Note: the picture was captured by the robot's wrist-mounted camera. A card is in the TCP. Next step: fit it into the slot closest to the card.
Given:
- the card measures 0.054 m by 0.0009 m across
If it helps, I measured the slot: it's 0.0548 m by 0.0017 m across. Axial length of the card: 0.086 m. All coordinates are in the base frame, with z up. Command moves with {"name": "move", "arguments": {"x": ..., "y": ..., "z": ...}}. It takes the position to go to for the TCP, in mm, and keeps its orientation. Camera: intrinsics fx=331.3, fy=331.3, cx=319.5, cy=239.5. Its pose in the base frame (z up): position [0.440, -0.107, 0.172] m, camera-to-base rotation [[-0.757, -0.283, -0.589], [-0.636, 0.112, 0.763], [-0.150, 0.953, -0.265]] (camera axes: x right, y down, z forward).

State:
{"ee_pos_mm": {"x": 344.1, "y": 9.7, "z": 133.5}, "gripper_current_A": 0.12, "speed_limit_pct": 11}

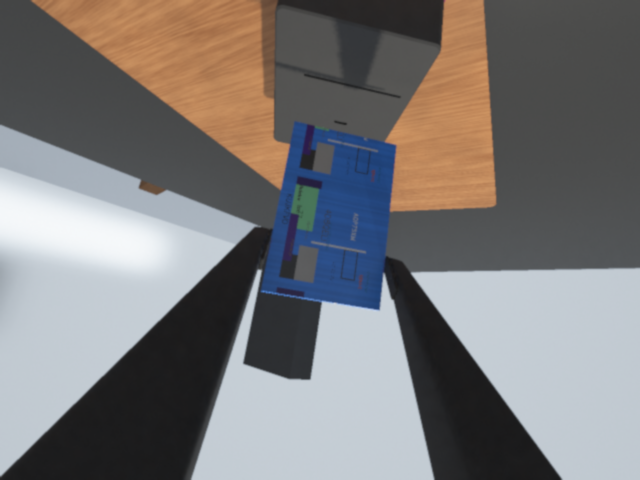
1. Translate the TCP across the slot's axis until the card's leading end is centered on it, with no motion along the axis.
{"name": "move", "arguments": {"x": 341.7, "y": 12.9, "z": 133.5}}
